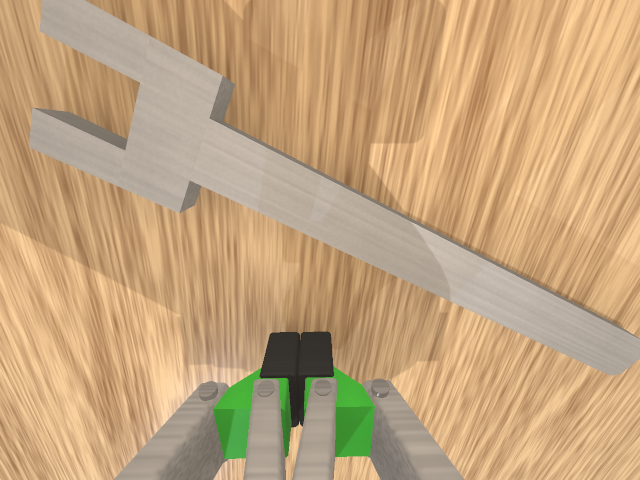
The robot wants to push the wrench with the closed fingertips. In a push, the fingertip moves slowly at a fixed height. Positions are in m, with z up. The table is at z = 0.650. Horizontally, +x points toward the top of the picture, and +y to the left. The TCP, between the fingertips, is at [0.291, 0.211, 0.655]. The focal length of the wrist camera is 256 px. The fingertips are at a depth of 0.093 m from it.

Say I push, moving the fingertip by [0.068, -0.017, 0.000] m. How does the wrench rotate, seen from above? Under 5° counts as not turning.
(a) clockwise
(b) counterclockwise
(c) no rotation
a
